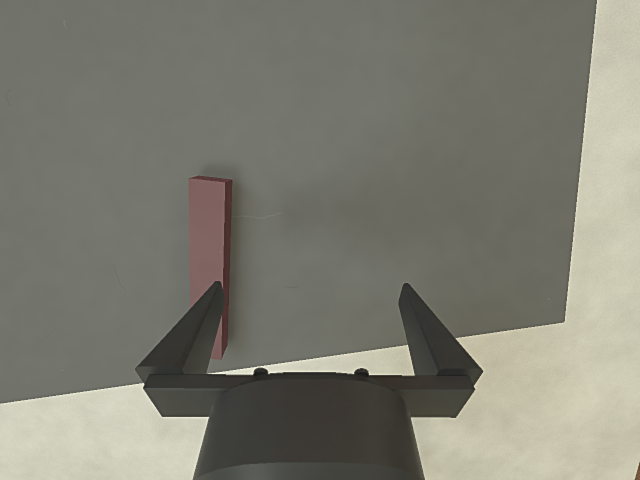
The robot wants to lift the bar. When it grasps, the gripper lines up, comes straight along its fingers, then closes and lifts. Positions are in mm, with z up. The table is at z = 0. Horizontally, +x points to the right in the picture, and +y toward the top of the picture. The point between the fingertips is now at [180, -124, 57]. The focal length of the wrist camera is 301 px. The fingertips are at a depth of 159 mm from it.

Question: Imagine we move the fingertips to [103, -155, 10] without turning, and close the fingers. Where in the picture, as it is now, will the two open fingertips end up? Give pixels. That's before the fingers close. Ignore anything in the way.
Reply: [135, 301] and [270, 302]

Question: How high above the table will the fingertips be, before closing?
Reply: 10 mm

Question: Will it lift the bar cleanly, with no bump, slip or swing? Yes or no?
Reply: Yes
